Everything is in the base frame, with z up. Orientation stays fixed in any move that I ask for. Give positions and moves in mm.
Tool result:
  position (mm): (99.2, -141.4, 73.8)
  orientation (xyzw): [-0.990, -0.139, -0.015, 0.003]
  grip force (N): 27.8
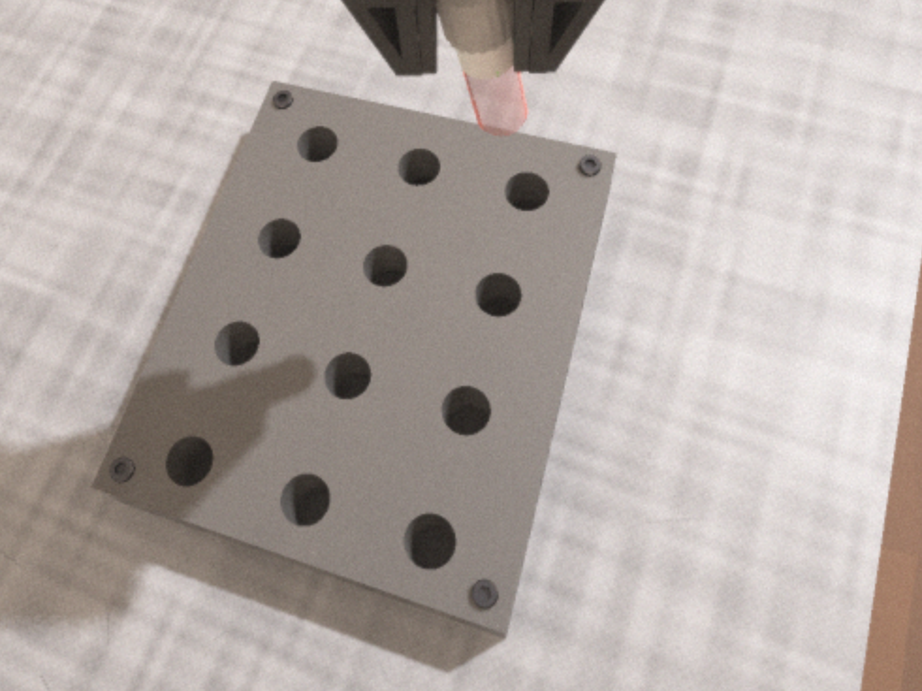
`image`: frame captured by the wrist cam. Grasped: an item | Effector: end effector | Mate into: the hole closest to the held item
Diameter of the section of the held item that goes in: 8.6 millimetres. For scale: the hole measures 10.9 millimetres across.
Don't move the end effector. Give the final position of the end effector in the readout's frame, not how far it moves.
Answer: (99.2, -141.4, 73.8)
